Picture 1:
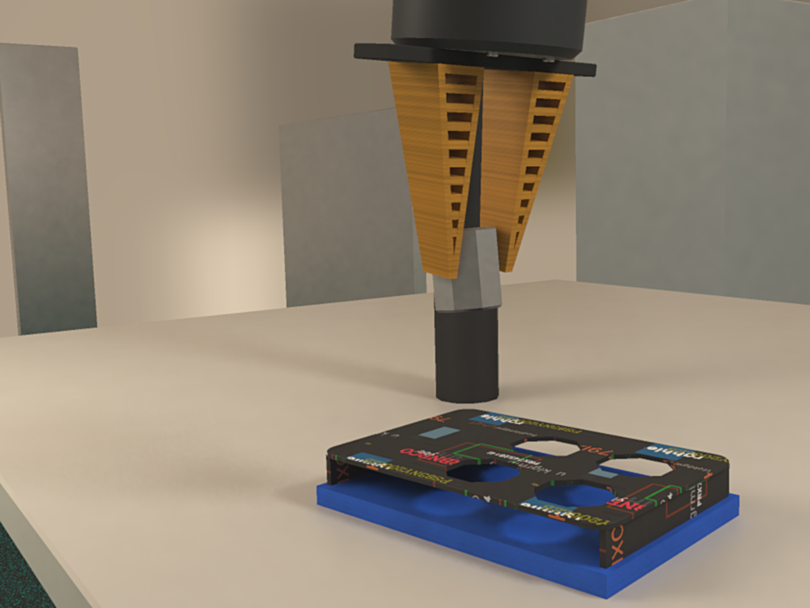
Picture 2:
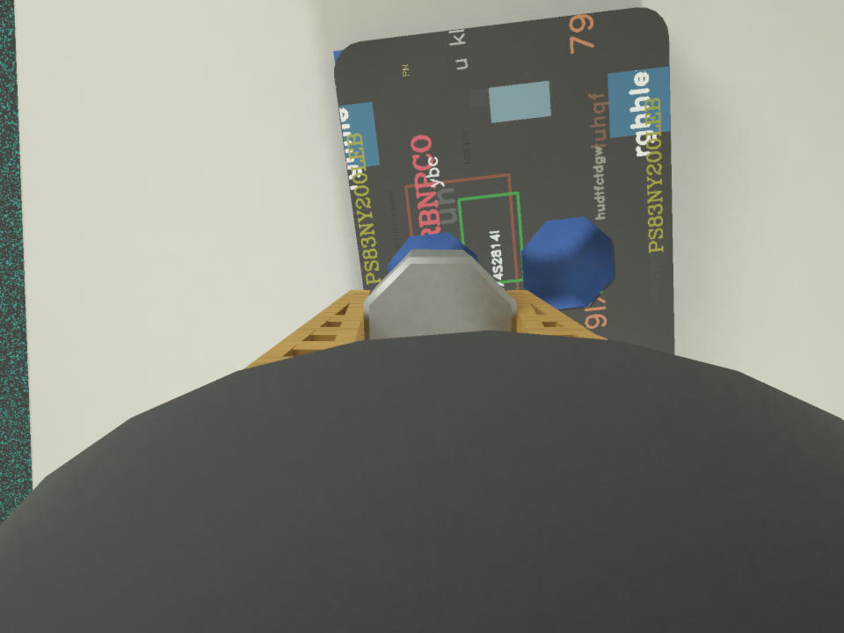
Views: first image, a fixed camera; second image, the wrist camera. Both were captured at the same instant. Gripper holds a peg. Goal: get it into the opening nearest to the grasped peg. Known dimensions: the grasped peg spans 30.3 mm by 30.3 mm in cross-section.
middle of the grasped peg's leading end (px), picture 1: [469, 309]
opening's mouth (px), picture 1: [482, 470]
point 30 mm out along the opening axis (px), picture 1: [481, 406]
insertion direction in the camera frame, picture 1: [0.03, 0.99, 0.12]
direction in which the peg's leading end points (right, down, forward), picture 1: [0.09, 0.99, 0.06]
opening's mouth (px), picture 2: [434, 280]
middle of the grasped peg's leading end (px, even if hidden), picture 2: [437, 308]
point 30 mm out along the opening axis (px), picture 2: [435, 296]
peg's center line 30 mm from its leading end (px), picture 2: [439, 328]
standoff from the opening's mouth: 75.0 mm
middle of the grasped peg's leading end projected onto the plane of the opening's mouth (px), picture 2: [432, 263]
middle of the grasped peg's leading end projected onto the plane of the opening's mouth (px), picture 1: [472, 467]
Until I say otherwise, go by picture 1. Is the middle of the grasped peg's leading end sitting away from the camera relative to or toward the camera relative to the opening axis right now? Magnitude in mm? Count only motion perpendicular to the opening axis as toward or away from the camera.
away, 4.1 mm
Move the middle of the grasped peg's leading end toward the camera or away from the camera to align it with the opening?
toward
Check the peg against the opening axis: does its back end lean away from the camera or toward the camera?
away
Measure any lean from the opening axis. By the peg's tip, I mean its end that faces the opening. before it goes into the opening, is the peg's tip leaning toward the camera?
yes
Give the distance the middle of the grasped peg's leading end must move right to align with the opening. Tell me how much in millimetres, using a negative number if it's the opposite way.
4.8
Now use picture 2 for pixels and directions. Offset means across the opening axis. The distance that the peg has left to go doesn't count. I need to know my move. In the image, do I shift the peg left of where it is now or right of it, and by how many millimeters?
Right of it, 0.7 mm
